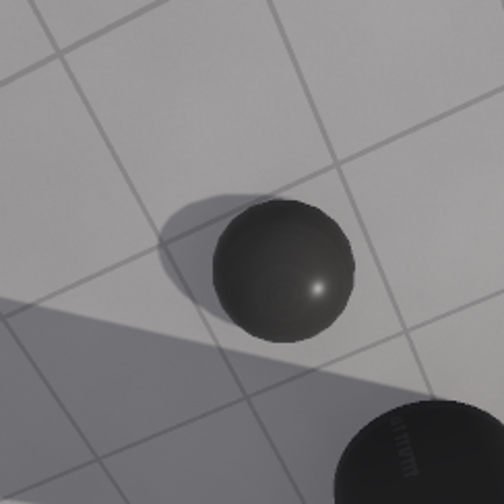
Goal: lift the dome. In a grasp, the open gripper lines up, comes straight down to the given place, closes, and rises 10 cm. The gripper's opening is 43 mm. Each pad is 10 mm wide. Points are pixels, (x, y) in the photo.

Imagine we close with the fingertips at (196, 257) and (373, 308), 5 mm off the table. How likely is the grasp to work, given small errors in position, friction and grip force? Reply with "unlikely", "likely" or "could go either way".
likely
